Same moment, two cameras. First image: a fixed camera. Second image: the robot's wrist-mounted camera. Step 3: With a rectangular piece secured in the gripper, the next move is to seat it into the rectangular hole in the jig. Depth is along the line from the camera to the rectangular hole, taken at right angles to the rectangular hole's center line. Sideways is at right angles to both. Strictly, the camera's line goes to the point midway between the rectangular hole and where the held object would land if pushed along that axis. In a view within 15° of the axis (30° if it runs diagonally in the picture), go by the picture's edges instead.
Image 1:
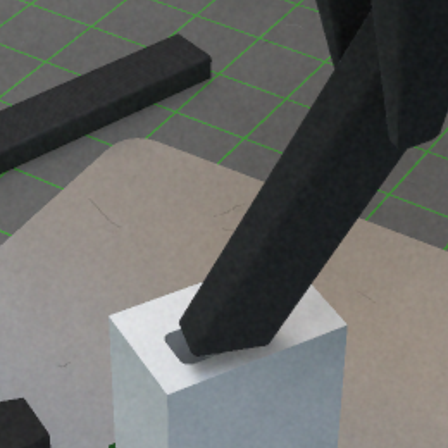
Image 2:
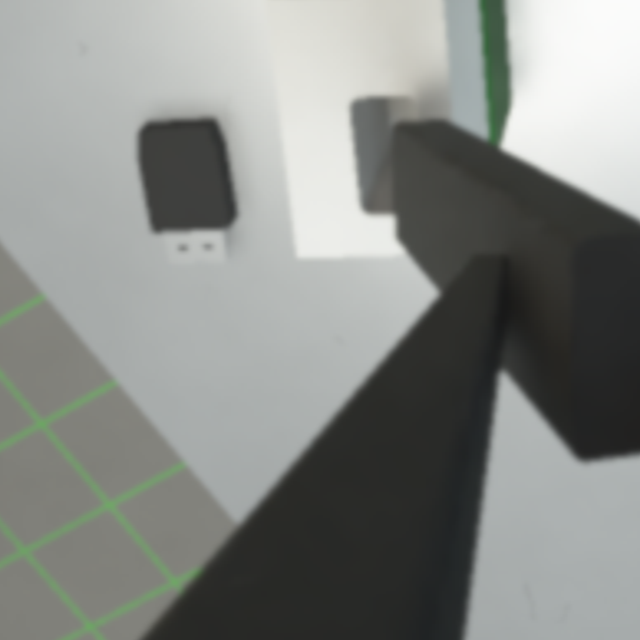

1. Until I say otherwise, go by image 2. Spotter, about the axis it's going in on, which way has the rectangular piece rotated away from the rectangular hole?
Clockwise
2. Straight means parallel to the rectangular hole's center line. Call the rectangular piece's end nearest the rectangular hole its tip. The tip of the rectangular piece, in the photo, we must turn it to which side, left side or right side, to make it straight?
right
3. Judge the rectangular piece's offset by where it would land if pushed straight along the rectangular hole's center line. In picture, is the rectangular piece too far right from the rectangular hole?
Yes
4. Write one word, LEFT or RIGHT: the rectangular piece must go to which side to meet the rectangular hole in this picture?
LEFT
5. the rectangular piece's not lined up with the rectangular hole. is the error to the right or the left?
to the right
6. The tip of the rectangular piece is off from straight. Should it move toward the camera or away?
toward
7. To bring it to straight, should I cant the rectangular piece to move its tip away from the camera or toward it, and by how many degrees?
Tip toward the camera, 20°
